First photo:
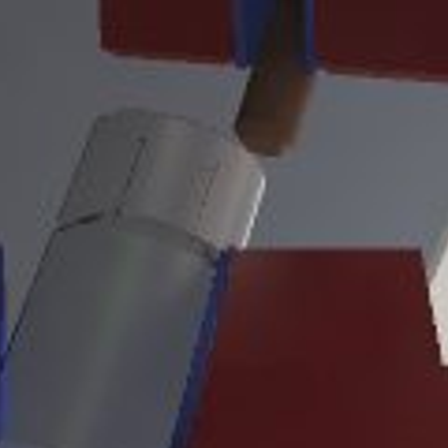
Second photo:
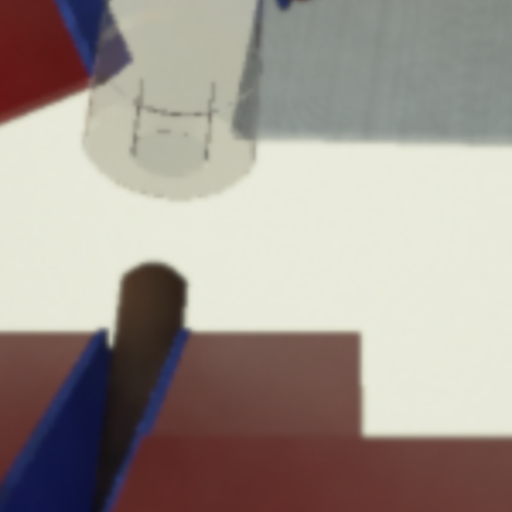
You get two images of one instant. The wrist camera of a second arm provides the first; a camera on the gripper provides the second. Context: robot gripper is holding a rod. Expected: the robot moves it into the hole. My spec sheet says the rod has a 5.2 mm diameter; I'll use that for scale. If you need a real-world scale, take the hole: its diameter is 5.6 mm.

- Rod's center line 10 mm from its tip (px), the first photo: (295, 38)
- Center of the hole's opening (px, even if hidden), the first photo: (180, 151)
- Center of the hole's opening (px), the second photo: (169, 154)

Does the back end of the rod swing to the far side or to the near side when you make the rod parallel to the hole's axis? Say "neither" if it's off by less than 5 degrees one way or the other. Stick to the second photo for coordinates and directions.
neither
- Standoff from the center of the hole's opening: 5.0 mm
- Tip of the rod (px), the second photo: (155, 272)
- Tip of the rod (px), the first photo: (261, 147)
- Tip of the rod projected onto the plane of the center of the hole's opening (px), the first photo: (243, 205)

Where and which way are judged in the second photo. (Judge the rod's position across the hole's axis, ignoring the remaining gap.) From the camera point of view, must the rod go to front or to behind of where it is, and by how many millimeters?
To front, 8.7 mm

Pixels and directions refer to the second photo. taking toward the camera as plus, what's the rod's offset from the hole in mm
-8.7 mm
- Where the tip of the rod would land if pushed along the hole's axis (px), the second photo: (161, 217)
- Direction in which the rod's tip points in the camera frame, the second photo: [0.00, -0.82, 0.57]

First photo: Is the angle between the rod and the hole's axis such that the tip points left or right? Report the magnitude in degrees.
0 degrees
